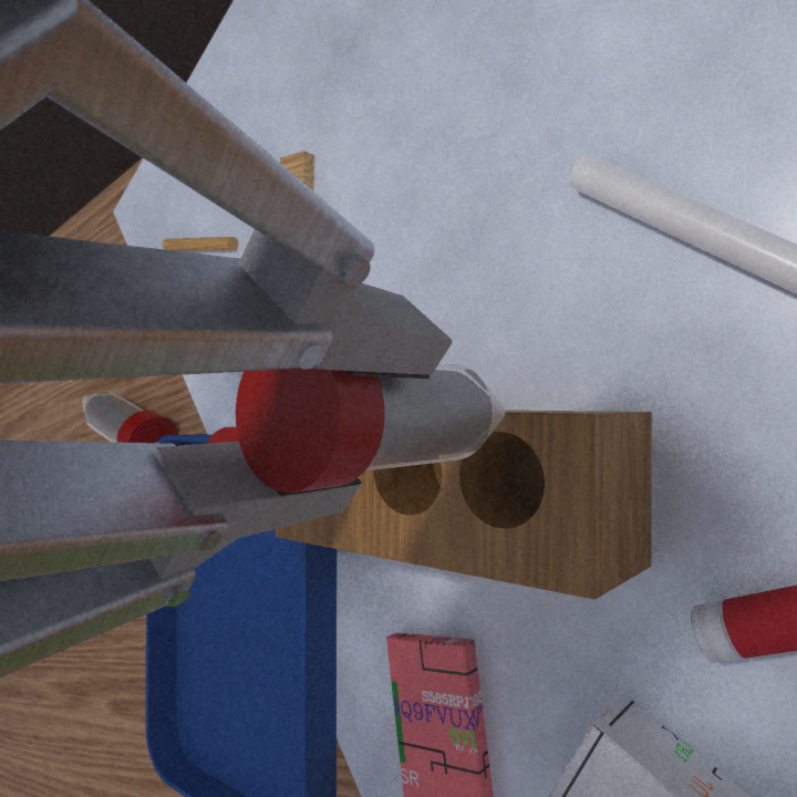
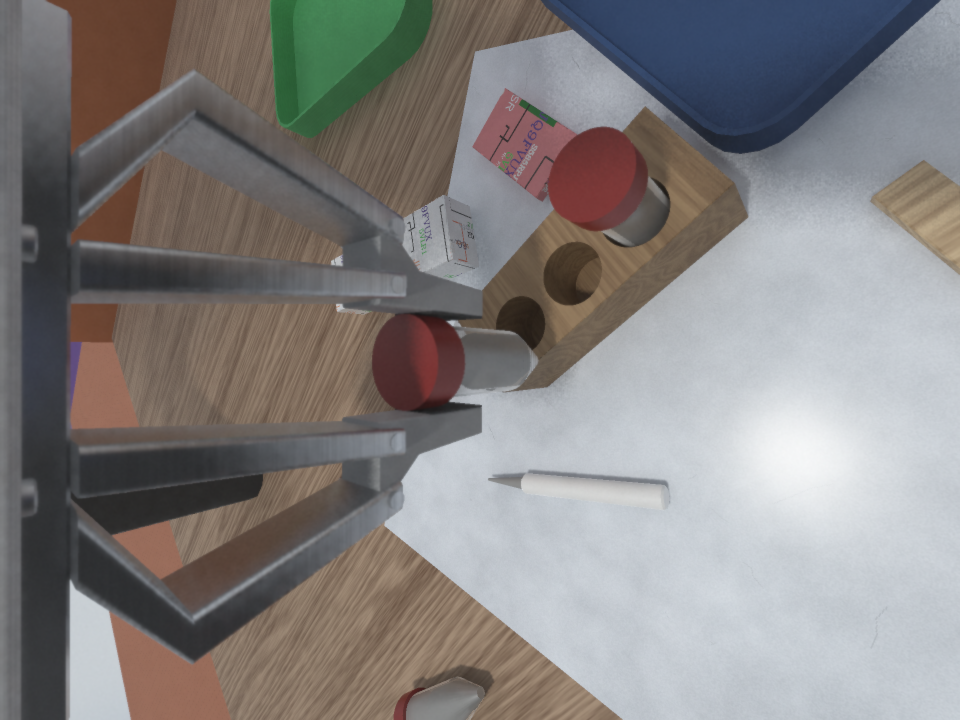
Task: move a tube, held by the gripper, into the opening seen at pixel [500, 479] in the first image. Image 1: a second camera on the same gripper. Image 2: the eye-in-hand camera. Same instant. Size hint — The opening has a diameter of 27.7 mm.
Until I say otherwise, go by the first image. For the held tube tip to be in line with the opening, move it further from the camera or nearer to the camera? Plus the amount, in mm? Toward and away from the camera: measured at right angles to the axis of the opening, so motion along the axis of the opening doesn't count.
4.6 mm further
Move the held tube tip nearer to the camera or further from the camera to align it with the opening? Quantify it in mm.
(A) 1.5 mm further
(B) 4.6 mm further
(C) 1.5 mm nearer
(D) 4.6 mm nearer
B
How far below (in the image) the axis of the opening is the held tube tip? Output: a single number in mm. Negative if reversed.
-19.2
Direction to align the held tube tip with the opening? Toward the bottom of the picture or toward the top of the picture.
down
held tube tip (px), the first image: (495, 411)
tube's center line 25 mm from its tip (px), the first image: (443, 412)
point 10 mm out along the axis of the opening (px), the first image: (481, 483)
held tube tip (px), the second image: (532, 360)
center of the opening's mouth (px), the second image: (519, 325)
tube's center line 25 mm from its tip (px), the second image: (500, 360)
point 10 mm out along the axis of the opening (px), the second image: (507, 323)
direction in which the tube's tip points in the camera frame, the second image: [0.61, 0.00, 0.79]
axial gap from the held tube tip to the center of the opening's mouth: 6.2 mm
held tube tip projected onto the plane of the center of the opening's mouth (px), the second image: (539, 360)
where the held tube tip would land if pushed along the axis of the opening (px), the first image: (506, 411)
